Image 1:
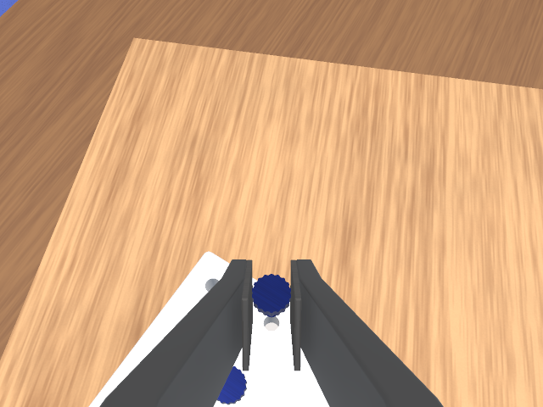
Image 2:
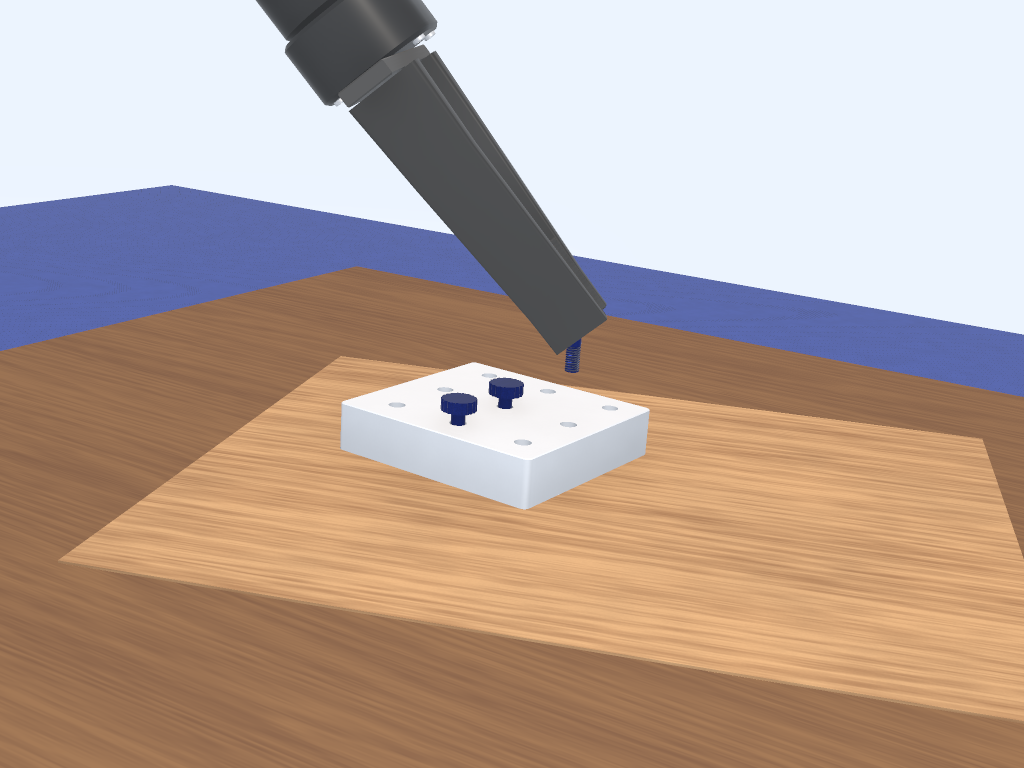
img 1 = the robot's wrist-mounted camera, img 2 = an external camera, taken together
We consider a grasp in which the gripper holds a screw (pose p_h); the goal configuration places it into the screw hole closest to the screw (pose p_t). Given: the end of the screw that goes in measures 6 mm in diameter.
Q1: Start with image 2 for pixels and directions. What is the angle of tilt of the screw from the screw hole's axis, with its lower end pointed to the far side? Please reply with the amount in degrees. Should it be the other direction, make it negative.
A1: 0
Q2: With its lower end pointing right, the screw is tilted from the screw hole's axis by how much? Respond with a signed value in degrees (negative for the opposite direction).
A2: 0
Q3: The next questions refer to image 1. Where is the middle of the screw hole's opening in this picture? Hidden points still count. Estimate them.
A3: x=271, y=323
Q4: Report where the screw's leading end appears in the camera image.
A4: x=271, y=310
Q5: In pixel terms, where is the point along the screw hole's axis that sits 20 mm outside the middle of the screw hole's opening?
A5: x=271, y=310
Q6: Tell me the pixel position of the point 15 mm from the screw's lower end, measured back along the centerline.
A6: x=271, y=299
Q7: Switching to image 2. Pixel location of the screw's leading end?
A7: x=571, y=370
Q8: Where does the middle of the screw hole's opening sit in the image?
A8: x=568, y=424
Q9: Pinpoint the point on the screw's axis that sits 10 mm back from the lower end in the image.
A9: x=573, y=346
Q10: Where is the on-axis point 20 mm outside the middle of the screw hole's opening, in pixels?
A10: x=572, y=376
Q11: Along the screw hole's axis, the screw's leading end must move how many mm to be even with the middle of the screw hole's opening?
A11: 22 mm
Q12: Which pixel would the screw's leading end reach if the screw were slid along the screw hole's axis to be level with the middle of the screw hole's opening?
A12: x=567, y=424
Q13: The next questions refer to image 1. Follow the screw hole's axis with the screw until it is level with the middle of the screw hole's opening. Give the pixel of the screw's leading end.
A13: x=271, y=324
